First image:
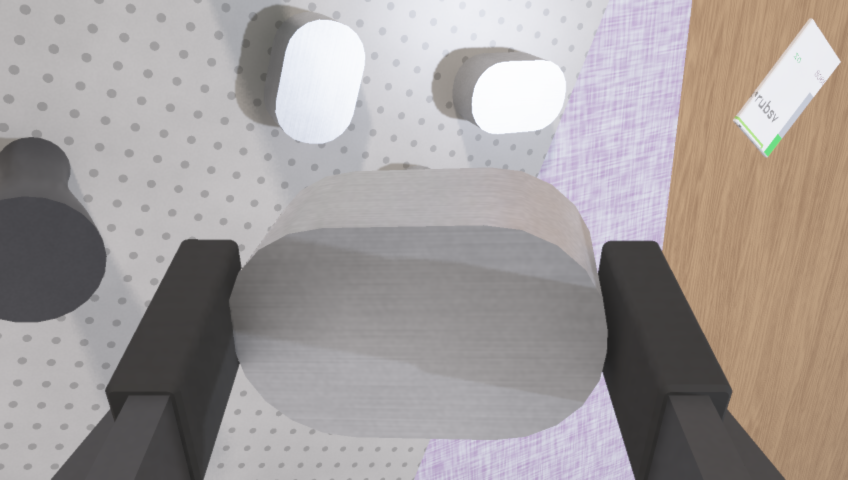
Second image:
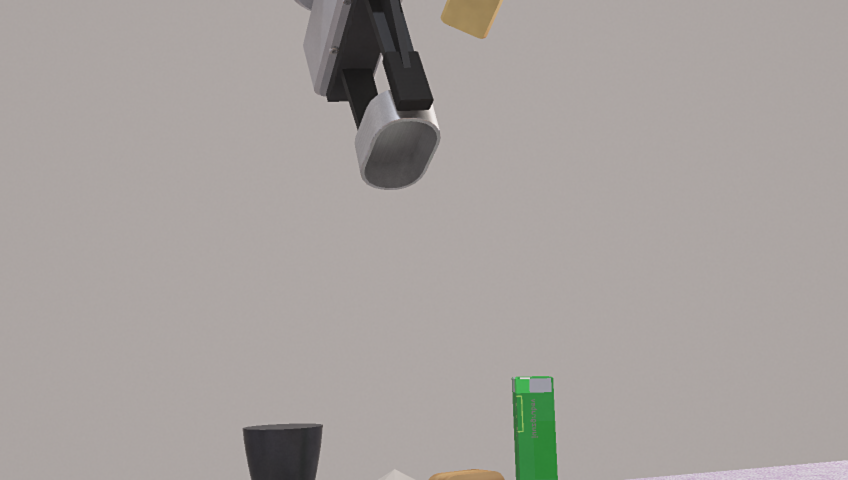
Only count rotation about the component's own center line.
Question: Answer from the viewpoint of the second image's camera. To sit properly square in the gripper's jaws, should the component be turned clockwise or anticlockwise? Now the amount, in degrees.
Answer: Anticlockwise, 5°
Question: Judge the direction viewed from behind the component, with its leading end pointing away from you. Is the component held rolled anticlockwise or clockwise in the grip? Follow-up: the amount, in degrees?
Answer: Anticlockwise, 5°
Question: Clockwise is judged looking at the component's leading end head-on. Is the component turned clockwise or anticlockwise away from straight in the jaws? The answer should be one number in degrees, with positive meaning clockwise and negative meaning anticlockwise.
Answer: 5
